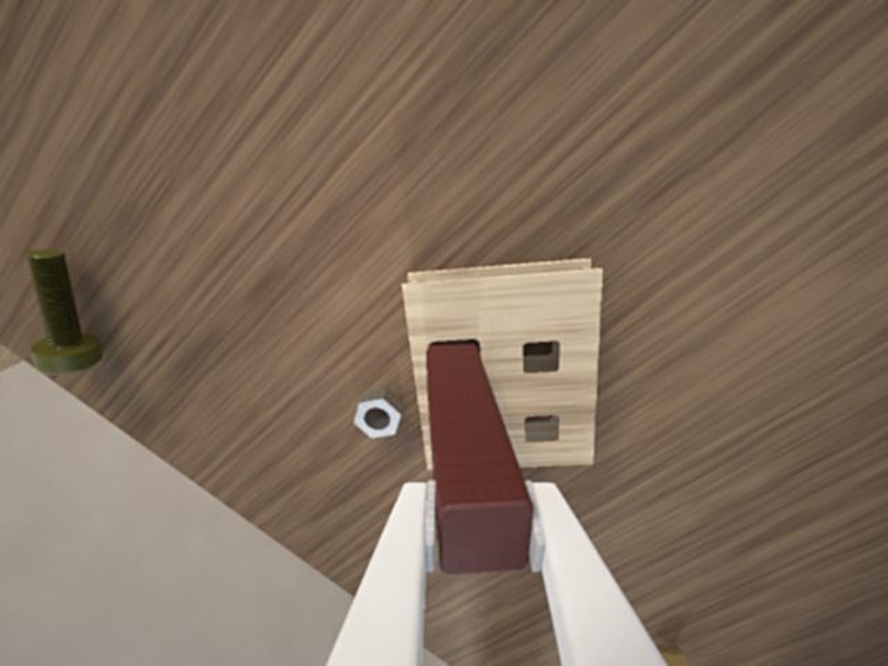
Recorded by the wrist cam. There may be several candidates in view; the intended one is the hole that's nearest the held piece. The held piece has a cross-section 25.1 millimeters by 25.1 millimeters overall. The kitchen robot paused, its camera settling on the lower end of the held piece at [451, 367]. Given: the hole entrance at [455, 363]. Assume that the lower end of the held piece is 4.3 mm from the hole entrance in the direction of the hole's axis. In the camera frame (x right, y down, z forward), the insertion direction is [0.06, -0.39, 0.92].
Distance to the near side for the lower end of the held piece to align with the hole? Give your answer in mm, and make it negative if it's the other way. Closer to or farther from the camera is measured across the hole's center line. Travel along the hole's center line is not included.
0.4
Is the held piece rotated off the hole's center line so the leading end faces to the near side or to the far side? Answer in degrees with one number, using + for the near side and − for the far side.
-1
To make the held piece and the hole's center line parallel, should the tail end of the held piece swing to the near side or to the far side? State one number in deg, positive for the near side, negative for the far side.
-1
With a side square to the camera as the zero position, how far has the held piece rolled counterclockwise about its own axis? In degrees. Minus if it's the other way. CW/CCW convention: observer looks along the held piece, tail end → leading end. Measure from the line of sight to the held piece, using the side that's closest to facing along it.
-10
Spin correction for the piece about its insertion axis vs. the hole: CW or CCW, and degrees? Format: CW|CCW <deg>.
CCW 6
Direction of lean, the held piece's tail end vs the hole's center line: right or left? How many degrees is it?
7 degrees right
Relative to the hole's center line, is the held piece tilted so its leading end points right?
no
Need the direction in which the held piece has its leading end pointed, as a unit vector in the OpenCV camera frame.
[-0.07, -0.38, 0.92]
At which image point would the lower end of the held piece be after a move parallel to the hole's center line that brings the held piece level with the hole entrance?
[452, 363]
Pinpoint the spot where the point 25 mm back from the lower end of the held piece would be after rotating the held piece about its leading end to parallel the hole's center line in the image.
[449, 394]
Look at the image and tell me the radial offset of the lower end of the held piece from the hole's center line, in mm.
1.7
